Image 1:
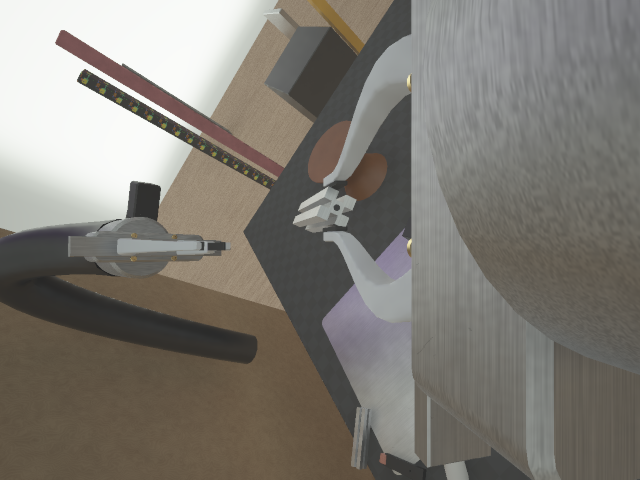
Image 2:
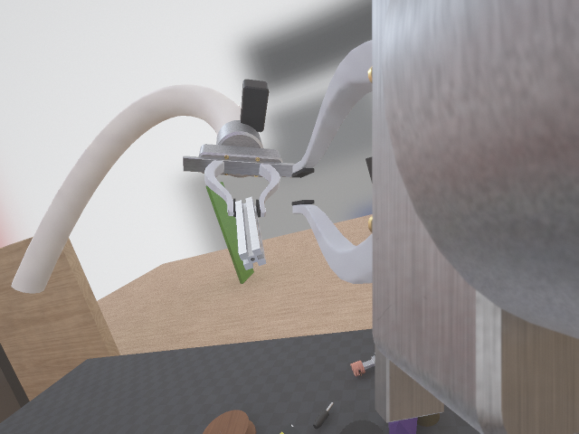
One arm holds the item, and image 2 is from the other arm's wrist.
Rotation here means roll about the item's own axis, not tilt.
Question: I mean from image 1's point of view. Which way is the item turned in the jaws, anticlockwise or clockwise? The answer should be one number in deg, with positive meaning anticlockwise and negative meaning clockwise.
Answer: -23
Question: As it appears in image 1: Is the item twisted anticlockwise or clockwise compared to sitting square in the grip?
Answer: Clockwise
